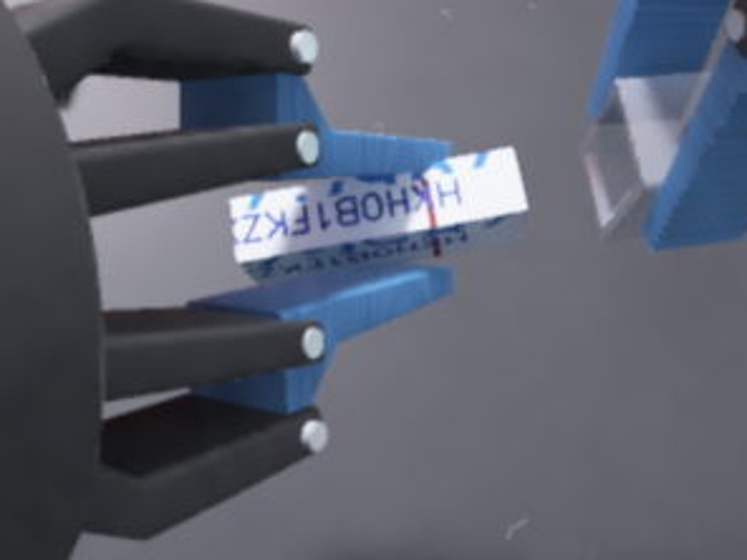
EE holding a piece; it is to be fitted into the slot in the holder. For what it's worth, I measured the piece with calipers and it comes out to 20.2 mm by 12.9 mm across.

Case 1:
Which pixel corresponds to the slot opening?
[608, 166]
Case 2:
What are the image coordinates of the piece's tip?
[517, 196]
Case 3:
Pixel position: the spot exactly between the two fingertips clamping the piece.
[407, 217]
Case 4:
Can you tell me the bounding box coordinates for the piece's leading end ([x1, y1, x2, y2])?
[508, 147, 527, 240]
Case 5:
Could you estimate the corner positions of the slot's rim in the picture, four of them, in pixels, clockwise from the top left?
[614, 110], [632, 176], [602, 217], [588, 157]
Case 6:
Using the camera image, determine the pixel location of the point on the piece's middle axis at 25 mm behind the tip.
[396, 218]
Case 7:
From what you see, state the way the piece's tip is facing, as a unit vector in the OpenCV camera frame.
[0.98, -0.18, 0.00]
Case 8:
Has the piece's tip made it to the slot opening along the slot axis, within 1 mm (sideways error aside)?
no
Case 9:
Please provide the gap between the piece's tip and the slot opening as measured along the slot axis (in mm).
17.3 mm
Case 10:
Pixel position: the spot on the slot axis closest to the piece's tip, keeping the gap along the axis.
[525, 175]
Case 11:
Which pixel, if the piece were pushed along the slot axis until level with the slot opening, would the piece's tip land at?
[596, 186]
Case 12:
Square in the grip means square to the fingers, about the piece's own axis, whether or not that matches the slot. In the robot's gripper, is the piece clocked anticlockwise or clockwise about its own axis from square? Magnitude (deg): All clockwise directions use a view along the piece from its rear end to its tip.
anticlockwise, 24°
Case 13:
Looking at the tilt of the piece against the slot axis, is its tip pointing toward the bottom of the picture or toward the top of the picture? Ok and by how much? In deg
up, 4°
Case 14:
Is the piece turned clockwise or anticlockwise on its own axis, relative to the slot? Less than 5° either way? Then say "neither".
neither
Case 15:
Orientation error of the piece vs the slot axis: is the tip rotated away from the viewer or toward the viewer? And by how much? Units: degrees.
toward, 6°
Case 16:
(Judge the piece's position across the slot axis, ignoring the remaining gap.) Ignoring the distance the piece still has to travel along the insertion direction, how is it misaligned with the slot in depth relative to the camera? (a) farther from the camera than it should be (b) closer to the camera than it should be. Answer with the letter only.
a
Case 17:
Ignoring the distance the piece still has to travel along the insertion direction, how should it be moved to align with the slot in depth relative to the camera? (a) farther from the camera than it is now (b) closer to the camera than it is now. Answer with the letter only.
b
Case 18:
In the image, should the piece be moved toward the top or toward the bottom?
Top
